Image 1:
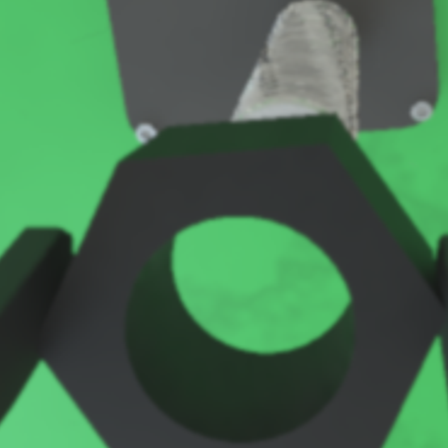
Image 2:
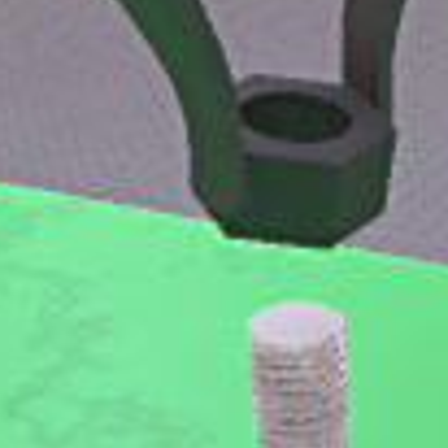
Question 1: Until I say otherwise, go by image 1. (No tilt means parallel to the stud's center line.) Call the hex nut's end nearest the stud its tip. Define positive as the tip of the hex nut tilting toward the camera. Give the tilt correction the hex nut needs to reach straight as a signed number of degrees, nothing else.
10.5

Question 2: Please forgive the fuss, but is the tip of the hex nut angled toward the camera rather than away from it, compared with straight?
No

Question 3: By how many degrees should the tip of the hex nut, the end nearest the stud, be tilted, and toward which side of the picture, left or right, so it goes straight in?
2.9° to the left

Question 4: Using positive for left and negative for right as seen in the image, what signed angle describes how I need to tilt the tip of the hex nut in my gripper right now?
2.9°
